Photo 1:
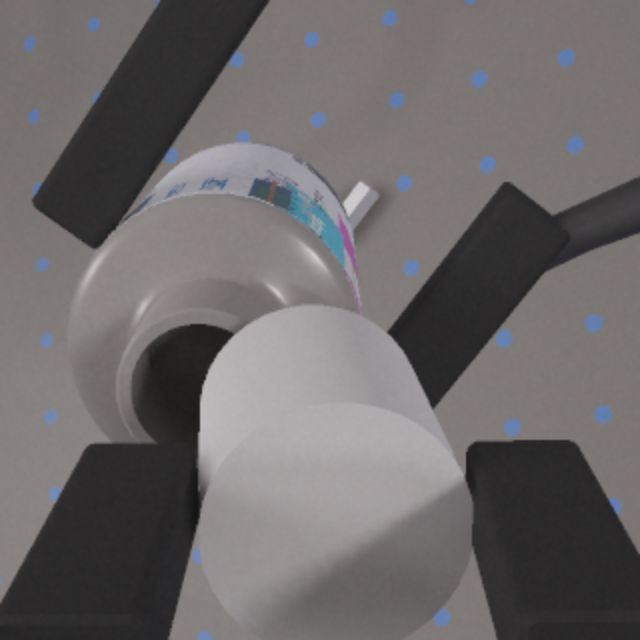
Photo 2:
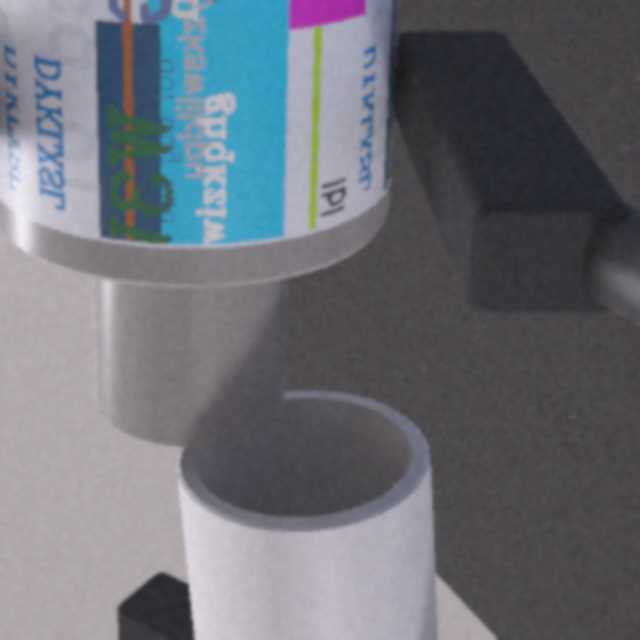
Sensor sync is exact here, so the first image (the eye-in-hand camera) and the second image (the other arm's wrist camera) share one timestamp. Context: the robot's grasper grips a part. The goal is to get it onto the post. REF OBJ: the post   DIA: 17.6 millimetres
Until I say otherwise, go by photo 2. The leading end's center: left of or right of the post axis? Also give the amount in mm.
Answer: Right, 10.3 mm
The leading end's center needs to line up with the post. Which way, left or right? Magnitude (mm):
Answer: Left, 10.3 mm
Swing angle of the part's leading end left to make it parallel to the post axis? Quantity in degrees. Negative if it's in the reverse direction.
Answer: -5
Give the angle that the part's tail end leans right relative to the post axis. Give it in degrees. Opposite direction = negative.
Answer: 5
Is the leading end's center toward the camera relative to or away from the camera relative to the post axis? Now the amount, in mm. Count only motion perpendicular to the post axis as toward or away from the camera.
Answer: Toward, 5.1 mm
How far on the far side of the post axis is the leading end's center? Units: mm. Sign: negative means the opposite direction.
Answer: -5.1
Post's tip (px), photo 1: (200, 392)
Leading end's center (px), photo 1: (310, 412)
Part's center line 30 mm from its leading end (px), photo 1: (336, 530)
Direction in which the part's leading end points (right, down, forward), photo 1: [-0.08, -0.39, 0.92]
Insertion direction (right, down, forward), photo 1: [0.00, -0.35, 0.94]
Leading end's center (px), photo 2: (301, 452)
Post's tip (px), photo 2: (190, 397)
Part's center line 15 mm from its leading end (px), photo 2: (313, 594)
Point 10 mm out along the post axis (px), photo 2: (190, 490)
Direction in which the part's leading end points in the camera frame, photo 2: [-0.09, -0.95, -0.29]
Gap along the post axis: 2.3 mm
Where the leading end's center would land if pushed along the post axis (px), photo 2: (302, 430)
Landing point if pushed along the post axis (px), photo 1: (310, 406)
